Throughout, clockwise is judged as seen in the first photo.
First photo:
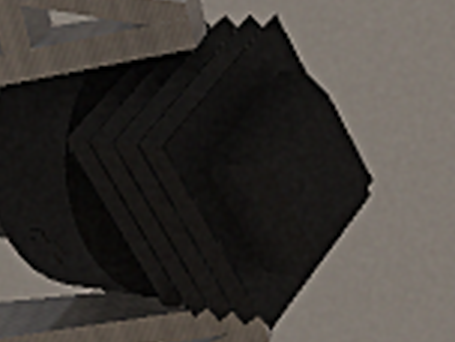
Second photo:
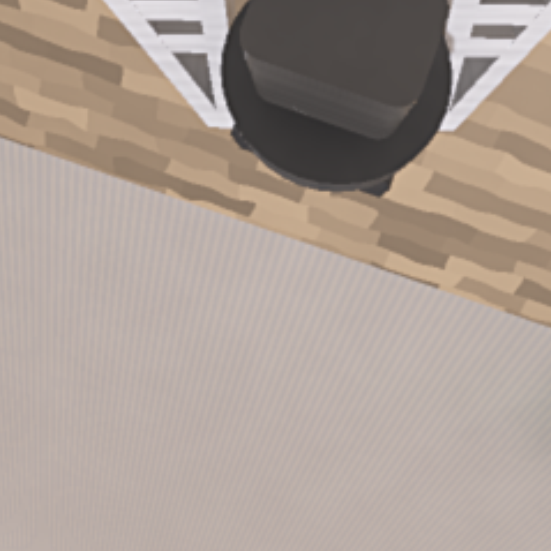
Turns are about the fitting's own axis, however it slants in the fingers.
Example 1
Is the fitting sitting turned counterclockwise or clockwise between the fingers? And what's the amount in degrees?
counterclockwise, 19°
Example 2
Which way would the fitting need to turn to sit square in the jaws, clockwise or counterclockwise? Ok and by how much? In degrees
clockwise, 19°
